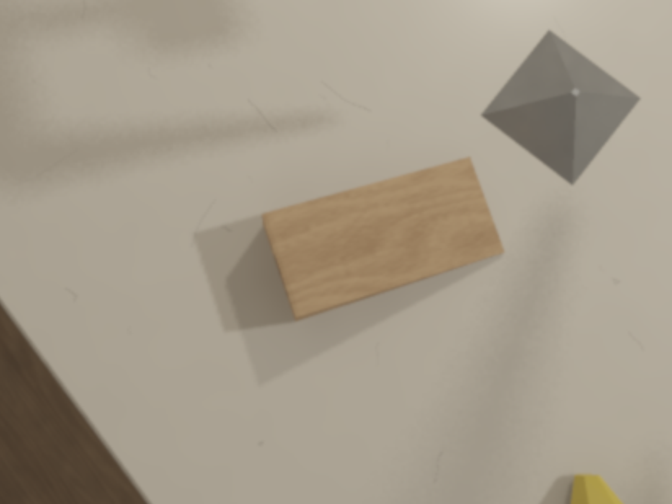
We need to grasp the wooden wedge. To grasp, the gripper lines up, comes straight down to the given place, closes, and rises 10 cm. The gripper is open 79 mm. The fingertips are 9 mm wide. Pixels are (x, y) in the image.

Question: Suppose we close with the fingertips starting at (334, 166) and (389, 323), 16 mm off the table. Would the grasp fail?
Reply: No.
